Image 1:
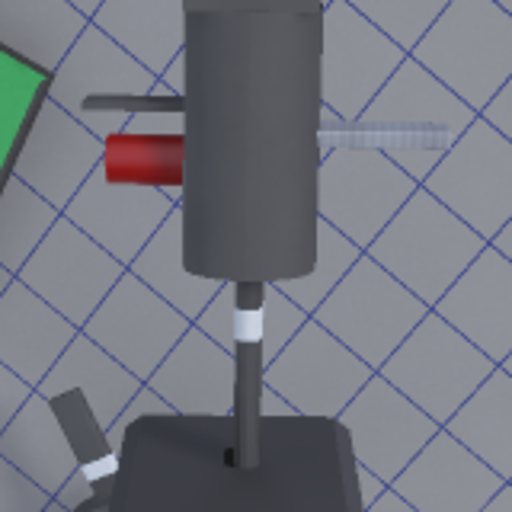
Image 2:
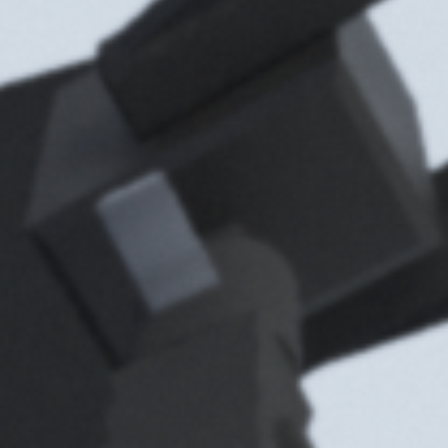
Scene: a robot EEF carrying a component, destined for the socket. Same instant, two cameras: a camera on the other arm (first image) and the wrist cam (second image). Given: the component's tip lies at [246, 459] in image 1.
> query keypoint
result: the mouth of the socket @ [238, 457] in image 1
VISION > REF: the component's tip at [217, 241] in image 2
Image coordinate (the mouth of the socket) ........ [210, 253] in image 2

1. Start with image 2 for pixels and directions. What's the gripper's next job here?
Roll the component 3° counterclockwise, as seen from its rear end. Move the component 0.5 mm left and 1.0 mm away from the camera. Then slide it straight in.
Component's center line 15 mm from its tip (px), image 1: [250, 251]
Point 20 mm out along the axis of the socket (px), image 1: [242, 178]
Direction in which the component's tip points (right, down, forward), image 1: [-0.01, 0.93, 0.36]
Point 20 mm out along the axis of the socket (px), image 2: [206, 345]
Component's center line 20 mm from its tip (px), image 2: [214, 332]
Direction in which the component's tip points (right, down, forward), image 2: [0.03, -0.45, 0.89]
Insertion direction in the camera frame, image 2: [0.03, -0.45, 0.89]
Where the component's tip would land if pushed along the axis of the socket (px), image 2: [217, 240]
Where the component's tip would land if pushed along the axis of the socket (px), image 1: [246, 461]
